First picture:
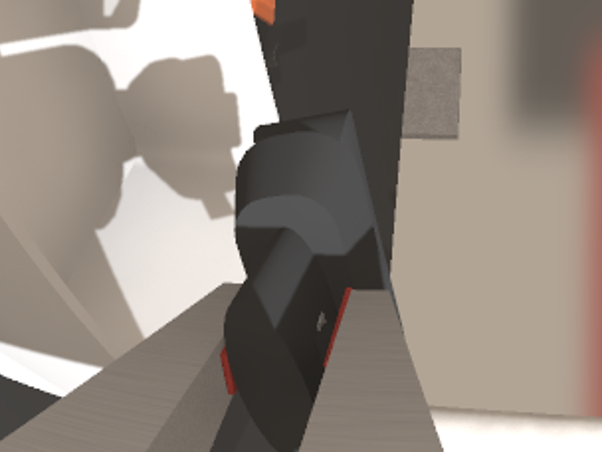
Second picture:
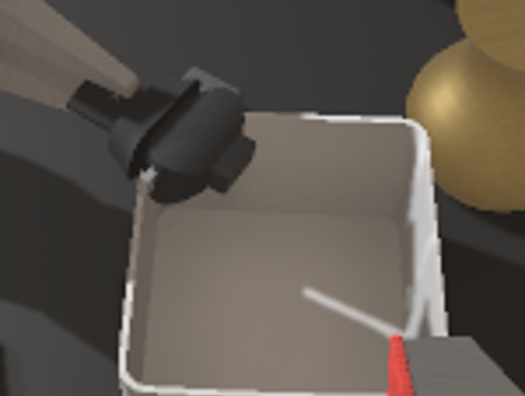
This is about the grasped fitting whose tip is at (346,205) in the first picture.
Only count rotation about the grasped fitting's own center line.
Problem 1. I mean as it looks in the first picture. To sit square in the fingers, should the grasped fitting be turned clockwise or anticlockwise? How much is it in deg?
Clockwise, 11°
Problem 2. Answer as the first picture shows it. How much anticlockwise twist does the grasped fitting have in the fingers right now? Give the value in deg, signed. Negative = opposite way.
11
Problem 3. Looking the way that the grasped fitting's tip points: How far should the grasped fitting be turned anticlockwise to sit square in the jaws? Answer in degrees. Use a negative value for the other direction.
-11
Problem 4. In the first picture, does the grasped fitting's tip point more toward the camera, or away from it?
Away
